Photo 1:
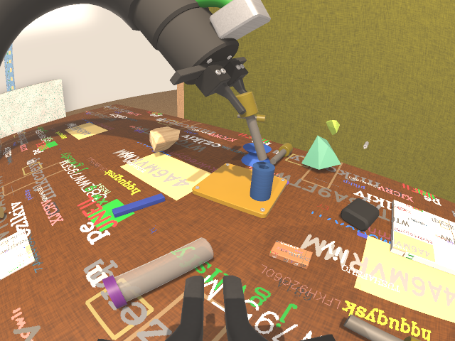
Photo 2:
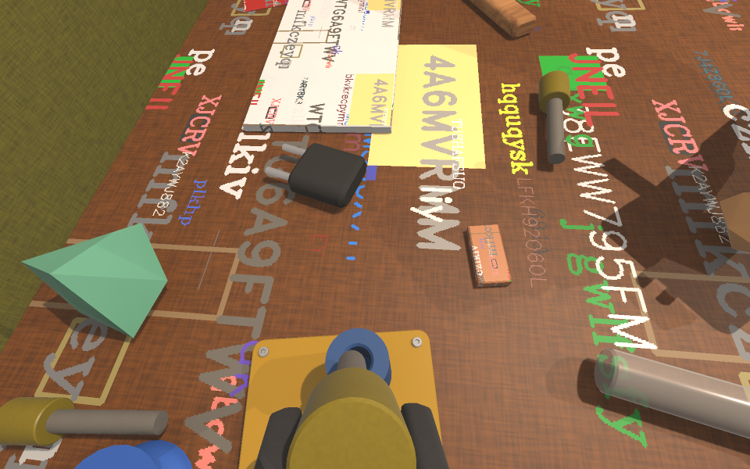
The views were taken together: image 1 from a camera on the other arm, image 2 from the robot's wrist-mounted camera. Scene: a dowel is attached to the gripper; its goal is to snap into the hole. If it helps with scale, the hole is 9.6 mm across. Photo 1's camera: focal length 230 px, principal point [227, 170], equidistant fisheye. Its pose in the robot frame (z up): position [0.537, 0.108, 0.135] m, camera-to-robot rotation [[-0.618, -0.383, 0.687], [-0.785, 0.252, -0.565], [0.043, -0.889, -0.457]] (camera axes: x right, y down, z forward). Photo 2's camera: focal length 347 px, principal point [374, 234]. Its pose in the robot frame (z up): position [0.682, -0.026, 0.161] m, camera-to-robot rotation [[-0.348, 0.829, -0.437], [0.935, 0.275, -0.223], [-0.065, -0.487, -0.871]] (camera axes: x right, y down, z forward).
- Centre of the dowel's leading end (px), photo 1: [262, 158]
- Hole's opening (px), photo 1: [263, 166]
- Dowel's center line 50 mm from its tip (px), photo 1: [247, 109]
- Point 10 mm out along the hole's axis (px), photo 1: [265, 156]
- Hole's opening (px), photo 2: [357, 360]
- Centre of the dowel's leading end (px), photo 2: [351, 364]
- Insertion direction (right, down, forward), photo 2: [0.06, 0.49, 0.87]
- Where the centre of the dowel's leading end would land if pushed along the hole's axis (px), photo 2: [354, 368]
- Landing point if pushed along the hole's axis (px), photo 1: [262, 165]
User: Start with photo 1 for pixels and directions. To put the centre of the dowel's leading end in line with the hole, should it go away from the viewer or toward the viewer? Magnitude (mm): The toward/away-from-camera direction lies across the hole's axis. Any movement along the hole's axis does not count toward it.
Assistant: Toward, 1.6 mm
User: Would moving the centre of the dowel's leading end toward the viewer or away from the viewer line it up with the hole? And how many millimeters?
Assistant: Toward, 1.6 mm
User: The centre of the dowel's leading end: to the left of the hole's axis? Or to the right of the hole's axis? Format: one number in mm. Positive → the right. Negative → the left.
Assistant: -2.0
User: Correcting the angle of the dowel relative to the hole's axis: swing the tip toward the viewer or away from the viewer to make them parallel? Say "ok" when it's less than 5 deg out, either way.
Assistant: ok
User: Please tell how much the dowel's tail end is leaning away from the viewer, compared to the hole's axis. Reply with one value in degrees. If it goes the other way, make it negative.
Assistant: 0
